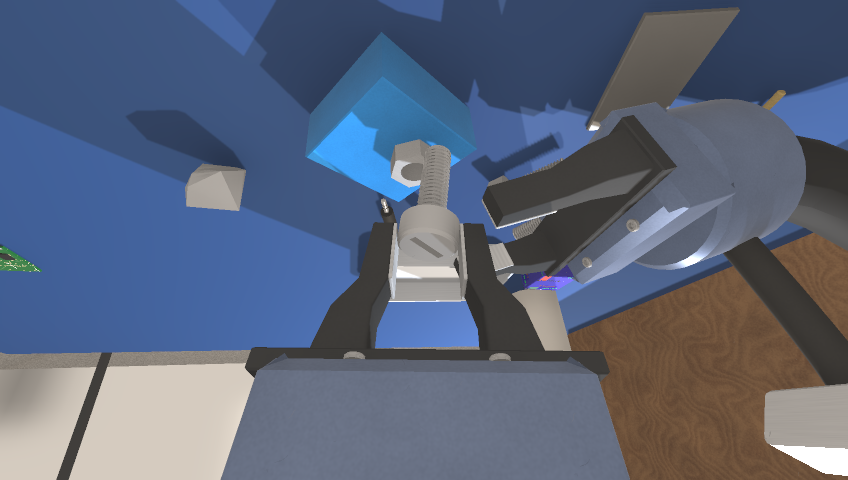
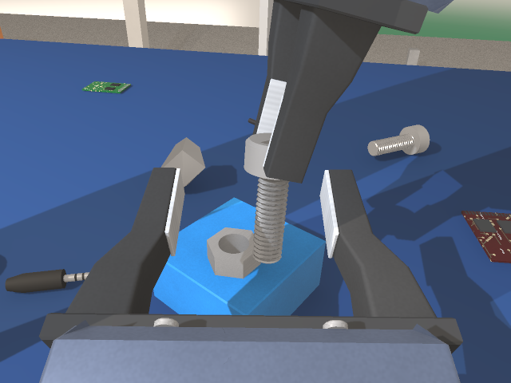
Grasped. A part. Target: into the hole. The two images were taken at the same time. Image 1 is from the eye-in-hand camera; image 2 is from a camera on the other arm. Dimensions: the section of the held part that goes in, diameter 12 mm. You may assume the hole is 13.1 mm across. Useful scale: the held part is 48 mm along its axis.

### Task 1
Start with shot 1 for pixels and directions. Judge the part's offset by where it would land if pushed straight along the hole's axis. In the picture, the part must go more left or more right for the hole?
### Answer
More left
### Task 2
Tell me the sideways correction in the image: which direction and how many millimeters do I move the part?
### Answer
Left, 11 mm
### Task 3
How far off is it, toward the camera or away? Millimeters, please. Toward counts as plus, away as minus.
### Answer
+12 mm
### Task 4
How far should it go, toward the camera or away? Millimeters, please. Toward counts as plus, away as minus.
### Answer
-12 mm
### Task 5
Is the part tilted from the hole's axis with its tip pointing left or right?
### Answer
Right
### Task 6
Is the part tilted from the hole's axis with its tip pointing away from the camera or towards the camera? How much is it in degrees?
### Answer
4.5 deg away
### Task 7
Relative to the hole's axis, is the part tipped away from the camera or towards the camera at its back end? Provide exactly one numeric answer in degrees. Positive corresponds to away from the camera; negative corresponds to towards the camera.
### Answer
-4.5
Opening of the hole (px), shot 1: (414, 172)
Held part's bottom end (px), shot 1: (438, 154)
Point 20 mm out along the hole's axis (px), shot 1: (417, 207)
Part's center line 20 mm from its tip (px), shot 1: (434, 189)
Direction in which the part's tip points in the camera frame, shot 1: [0.10, -0.84, 0.53]
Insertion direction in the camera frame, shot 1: [-0.08, -0.88, 0.48]
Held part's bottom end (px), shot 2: (266, 256)
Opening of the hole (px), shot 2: (233, 243)
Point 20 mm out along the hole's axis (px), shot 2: (233, 204)
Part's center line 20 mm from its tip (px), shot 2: (270, 211)
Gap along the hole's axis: 1 mm
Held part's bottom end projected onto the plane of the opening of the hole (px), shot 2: (266, 258)
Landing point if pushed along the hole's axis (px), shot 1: (437, 152)
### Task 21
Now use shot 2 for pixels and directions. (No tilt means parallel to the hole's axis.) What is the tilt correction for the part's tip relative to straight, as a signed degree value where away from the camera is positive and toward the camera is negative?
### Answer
+10.5°
